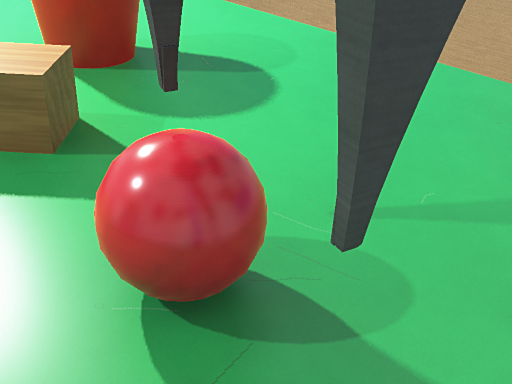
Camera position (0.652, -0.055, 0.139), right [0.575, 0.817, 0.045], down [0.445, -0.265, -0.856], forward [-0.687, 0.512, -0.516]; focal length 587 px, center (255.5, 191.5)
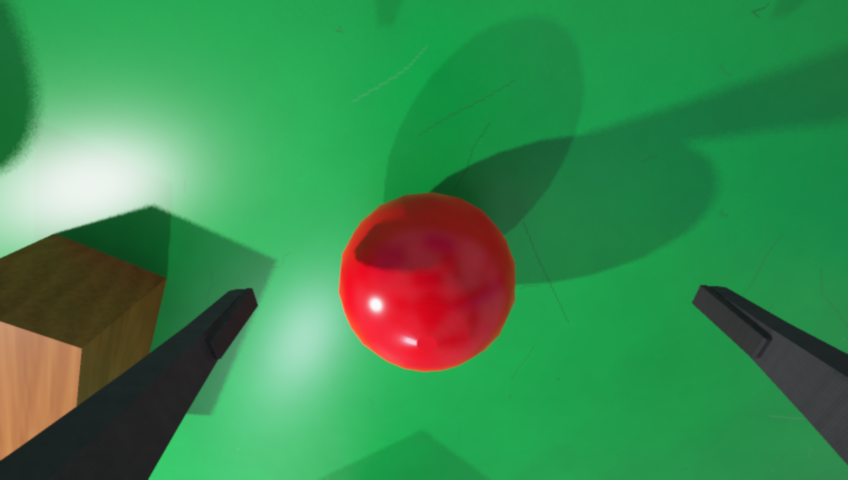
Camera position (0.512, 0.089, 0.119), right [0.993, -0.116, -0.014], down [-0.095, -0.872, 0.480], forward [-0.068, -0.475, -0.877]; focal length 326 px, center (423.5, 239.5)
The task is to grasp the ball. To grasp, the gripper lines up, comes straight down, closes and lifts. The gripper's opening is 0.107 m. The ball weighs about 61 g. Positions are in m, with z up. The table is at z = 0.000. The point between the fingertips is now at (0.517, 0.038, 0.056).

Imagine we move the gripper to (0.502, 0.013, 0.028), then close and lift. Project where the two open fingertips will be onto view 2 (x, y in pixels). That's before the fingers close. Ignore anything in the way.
(275, 306) and (575, 304)

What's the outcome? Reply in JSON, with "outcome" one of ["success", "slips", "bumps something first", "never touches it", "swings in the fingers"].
{"outcome": "success"}

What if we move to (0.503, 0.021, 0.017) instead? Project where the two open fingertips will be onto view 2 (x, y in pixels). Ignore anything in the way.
(284, 271) and (567, 268)

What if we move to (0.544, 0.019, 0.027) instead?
(390, 279) and (703, 277)

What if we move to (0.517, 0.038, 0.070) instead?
(223, 340) and (746, 339)

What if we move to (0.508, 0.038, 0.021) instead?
(277, 235) and (593, 232)

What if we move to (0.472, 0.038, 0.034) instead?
(152, 264) and (492, 261)
